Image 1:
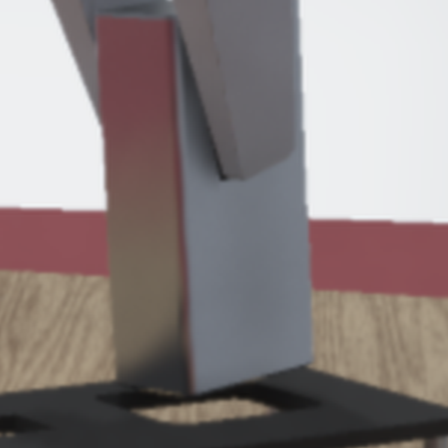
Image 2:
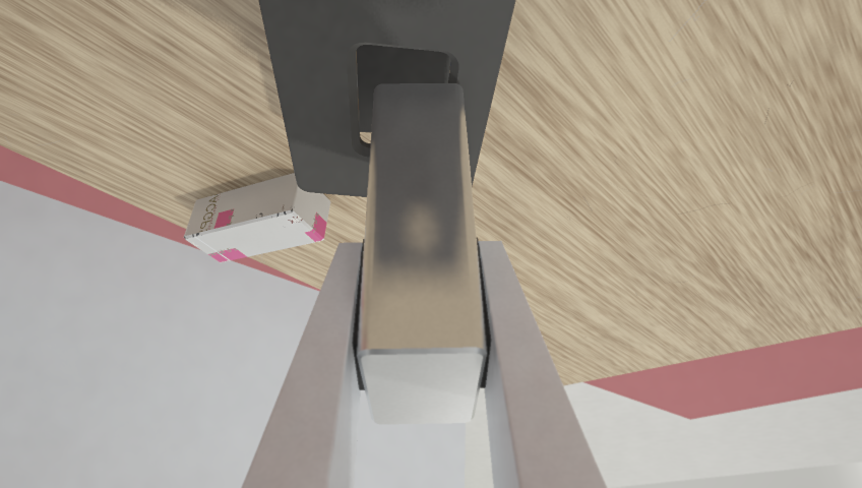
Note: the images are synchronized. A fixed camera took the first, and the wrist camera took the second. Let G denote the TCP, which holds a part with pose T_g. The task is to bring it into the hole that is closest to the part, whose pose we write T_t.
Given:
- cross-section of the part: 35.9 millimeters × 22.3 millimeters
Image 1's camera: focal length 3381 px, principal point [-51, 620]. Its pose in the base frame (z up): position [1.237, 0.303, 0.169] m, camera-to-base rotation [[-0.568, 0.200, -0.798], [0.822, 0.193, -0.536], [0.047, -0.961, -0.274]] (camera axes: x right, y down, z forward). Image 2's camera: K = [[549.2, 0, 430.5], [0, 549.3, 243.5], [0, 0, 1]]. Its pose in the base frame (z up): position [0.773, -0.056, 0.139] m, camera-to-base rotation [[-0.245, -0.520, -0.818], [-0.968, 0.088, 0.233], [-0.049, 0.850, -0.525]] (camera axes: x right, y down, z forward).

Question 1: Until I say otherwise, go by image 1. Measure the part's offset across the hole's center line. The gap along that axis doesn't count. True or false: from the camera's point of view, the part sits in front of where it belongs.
False
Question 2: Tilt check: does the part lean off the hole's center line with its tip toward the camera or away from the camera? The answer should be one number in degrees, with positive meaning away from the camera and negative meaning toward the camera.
1.0
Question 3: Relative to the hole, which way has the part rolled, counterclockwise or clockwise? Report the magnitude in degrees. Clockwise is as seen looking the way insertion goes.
counterclockwise, 4.3°
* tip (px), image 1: [215, 374]
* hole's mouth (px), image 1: [209, 400]
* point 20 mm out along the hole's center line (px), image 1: [216, 299]
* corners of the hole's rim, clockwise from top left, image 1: [98, 397], [241, 381], [320, 404], [176, 421]
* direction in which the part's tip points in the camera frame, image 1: [0.07, 0.96, 0.28]
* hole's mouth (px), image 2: [400, 109]
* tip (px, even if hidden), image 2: [419, 136]
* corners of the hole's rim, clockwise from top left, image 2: [354, 48], [452, 57], [438, 159], [359, 151]
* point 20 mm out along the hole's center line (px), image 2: [394, 168]
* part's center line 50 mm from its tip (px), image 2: [421, 293]
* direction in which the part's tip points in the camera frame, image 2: [-0.02, -0.80, 0.60]
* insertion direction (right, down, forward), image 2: [0.05, -0.85, 0.53]
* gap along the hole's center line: 4 mm
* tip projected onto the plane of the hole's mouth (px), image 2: [419, 127]
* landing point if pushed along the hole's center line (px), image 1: [214, 392]
